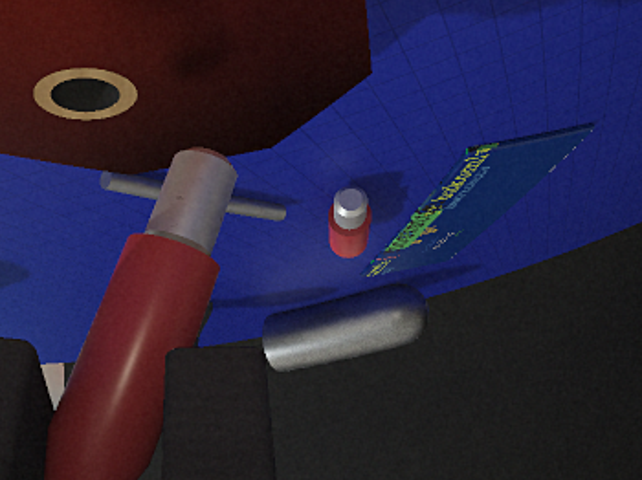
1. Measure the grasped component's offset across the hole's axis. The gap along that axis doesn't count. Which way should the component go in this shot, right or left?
It should go left.

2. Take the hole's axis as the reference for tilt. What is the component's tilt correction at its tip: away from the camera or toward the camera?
The tip needs 2° toward the camera.

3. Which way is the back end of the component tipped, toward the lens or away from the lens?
Toward the lens

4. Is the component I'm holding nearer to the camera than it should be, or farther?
It's farther than it should be.

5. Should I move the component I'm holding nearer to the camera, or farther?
I should move it nearer.

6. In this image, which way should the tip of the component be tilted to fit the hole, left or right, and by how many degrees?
Left, 24 degrees

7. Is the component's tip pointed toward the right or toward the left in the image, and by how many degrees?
Toward the right, 24°

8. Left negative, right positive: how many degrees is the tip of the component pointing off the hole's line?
24°
